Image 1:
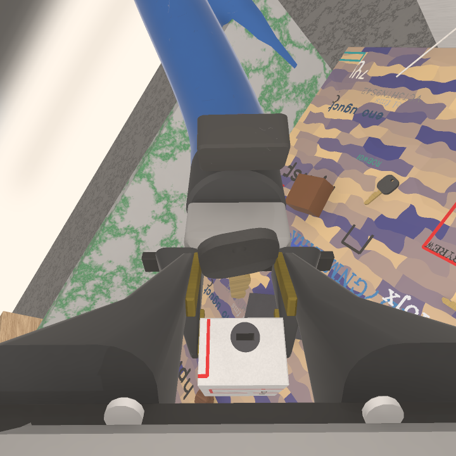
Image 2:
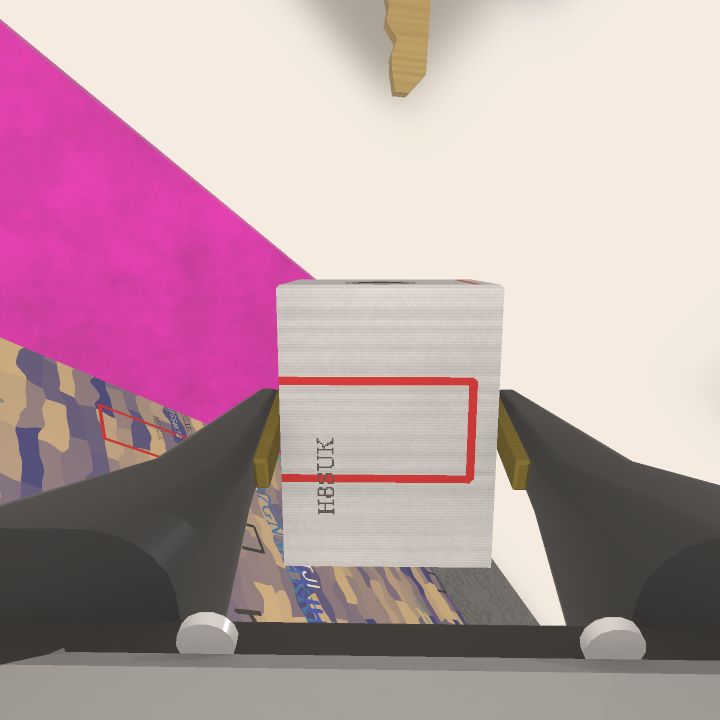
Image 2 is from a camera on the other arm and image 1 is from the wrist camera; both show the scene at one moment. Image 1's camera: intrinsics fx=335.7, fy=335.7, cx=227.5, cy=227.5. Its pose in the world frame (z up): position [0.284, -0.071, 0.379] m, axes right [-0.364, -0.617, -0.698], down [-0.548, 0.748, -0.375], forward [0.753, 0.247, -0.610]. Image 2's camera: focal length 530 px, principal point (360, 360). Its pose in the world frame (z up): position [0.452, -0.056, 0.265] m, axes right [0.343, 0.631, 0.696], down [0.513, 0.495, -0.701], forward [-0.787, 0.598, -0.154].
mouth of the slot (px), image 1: (245, 336)
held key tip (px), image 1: (240, 295)
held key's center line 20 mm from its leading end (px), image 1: (239, 275)
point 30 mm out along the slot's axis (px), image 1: (248, 317)
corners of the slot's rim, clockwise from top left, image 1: (236, 333), (254, 333), (254, 340), (236, 340)
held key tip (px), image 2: (400, 94)
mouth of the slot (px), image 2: (380, 282)
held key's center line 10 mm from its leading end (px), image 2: (404, 26)
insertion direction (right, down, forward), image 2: [0.00, 0.98, 0.18]
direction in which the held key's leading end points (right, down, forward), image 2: [-0.04, 0.99, 0.17]
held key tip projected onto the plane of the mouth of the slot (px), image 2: (398, 284)
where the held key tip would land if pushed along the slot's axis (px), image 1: (238, 317)
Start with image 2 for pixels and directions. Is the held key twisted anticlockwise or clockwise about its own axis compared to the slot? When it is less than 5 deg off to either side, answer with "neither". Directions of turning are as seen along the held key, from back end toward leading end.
anticlockwise
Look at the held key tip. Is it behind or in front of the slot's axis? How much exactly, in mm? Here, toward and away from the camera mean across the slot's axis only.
8.7 mm in front
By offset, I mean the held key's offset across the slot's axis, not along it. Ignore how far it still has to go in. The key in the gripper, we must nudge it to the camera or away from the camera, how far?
Away from the camera, 8.7 mm.
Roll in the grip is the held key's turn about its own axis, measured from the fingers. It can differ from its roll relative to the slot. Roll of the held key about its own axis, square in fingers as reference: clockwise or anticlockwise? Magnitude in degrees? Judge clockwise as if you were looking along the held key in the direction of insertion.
10 deg anticlockwise
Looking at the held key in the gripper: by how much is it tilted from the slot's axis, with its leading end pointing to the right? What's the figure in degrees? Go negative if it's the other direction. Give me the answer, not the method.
-3
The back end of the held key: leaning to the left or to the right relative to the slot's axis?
right
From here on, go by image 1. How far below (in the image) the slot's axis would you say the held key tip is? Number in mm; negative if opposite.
-8.7
